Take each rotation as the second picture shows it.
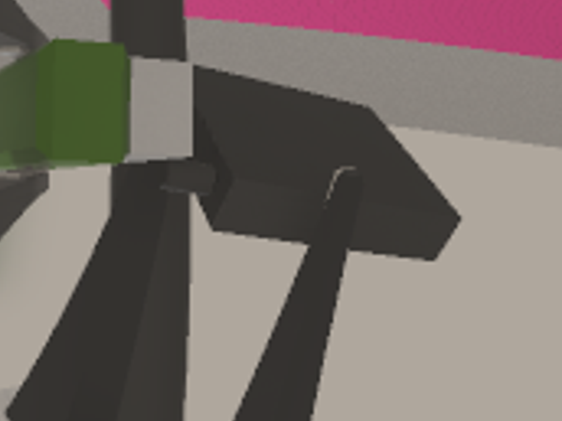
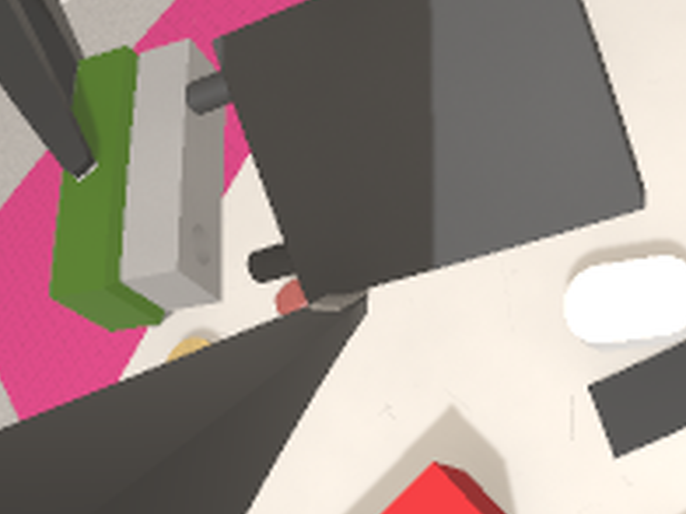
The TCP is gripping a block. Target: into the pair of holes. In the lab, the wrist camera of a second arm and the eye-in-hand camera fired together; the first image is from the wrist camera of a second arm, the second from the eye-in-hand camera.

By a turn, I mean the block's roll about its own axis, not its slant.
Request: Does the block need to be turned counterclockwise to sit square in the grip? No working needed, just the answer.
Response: No
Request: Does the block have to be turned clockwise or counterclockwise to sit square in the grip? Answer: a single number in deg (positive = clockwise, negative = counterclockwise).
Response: +10
